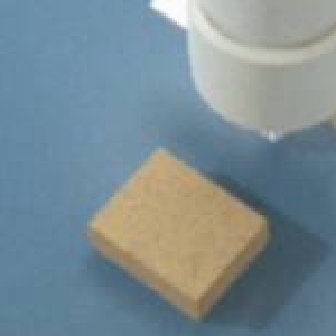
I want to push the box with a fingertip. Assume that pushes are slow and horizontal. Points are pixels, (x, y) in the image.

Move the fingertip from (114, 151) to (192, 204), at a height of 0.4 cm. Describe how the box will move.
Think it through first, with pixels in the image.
In the image, it goes mostly right.
The center of mass is at (178, 233). Projected to the push's height, it's at (179, 239).
The push's line passes above the center of mass.
Pushing right, above the center of mass, turns it clockwise.
Answer: It slides, and turns clockwise by about 20° (seen from above).
